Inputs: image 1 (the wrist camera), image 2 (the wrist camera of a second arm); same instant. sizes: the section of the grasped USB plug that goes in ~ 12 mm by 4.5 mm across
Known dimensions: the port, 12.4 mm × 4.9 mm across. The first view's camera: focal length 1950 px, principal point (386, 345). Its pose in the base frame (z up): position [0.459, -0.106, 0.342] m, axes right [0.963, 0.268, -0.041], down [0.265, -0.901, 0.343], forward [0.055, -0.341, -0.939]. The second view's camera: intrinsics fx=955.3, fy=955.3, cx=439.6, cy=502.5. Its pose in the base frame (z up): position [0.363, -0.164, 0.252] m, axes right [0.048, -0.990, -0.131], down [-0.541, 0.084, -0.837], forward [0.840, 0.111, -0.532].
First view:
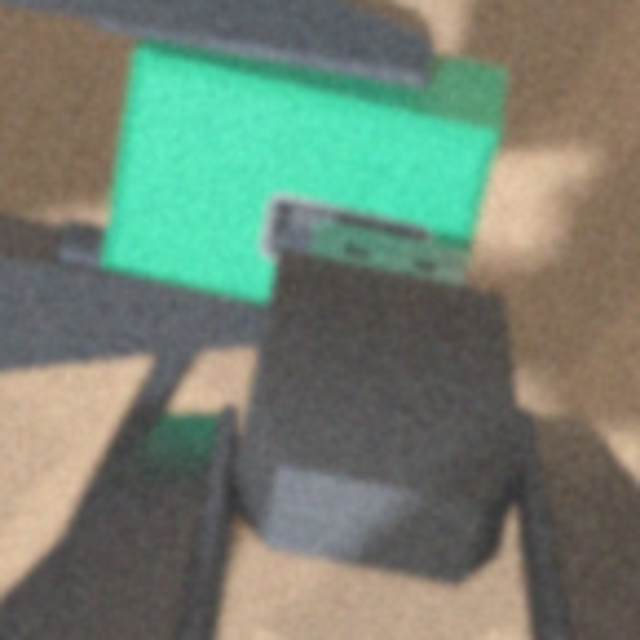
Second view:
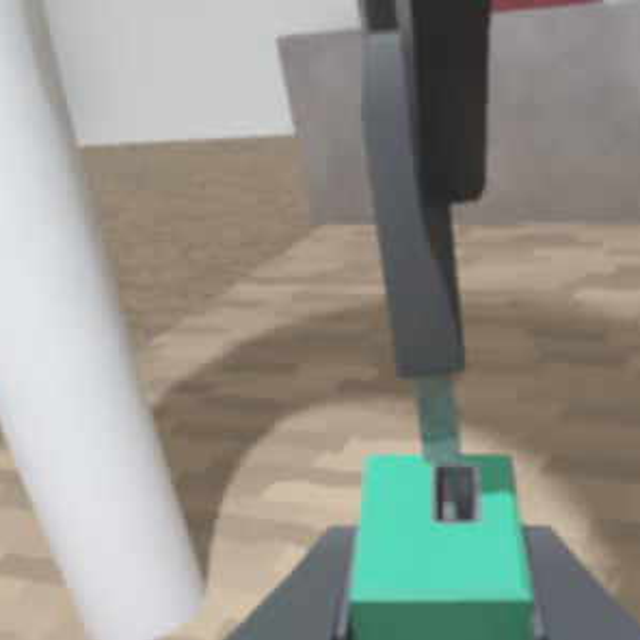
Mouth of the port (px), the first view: (345, 242)
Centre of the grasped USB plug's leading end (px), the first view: (385, 260)
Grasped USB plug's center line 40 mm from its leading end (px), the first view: (374, 487)
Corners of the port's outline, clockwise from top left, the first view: (276, 198), (425, 232), (413, 285), (265, 252)
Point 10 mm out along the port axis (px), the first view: (330, 296)
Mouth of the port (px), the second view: (456, 492)
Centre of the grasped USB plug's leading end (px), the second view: (442, 440)
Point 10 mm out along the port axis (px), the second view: (457, 420)
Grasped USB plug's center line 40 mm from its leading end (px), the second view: (401, 90)
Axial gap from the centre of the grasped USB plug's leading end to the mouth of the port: 5.3 mm
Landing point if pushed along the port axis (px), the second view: (441, 477)
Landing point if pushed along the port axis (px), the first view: (391, 233)
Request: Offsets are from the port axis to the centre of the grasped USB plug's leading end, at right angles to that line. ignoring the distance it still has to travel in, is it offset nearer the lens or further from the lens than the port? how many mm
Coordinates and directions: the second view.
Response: further from the lens, 3.5 mm
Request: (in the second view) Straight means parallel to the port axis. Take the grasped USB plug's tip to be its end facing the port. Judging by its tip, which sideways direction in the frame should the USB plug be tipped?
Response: Left
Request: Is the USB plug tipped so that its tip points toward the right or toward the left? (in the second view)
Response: Its tip points toward the right.
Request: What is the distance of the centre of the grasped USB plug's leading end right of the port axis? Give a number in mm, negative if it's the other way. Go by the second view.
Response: -1.8
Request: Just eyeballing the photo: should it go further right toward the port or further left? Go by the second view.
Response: It should go further right.
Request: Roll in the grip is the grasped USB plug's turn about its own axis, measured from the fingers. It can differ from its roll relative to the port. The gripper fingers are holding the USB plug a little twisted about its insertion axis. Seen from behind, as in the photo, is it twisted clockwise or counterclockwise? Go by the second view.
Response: Clockwise
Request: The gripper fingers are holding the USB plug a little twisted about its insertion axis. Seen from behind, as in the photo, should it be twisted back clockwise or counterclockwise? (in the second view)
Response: Counterclockwise
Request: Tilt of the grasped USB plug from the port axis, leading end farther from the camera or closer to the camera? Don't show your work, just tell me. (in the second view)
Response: Closer
